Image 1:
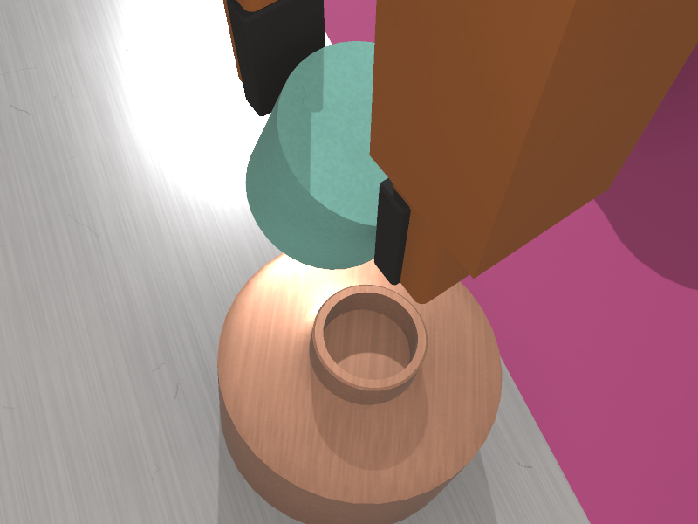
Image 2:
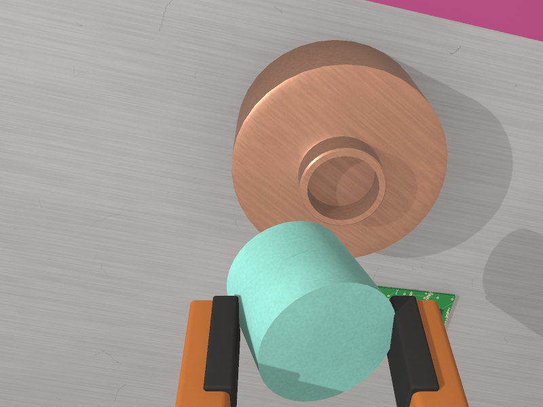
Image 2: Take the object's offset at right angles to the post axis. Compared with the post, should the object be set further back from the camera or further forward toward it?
Further forward
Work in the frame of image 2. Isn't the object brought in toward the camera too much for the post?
No
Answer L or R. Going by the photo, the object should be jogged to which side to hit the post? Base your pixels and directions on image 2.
R
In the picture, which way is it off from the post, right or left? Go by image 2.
left
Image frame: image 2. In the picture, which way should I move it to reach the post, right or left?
right
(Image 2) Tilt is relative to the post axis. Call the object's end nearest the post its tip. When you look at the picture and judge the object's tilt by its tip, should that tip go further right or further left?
The tip should go further right.
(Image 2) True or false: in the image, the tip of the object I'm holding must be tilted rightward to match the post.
True
